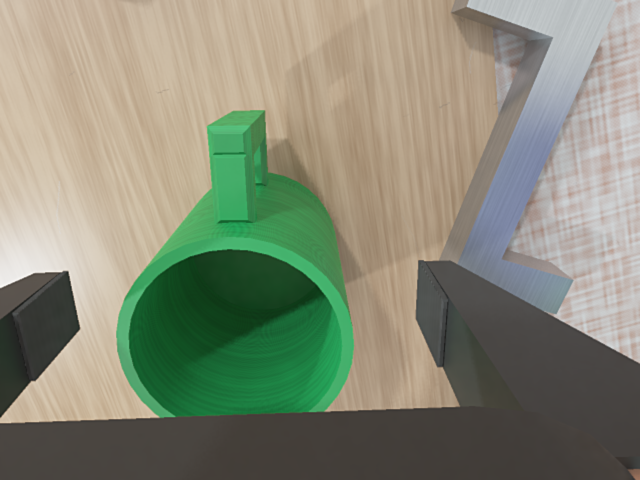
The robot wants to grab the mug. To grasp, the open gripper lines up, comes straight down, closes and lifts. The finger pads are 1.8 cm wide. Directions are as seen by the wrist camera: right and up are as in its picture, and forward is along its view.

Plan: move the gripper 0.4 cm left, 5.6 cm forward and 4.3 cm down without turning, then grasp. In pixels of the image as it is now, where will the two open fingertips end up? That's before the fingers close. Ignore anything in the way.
(136, 392) and (377, 384)

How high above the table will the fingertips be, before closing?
5.0 cm

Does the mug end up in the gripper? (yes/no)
no

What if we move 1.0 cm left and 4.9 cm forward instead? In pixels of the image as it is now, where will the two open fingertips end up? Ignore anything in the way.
(114, 283) and (364, 276)

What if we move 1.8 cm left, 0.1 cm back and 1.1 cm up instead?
(5, 261) and (351, 251)

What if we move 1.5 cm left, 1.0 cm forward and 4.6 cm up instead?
(41, 138) and (359, 130)

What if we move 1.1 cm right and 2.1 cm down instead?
(116, 376) and (457, 364)

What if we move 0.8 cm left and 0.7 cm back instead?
(32, 303) and (392, 292)
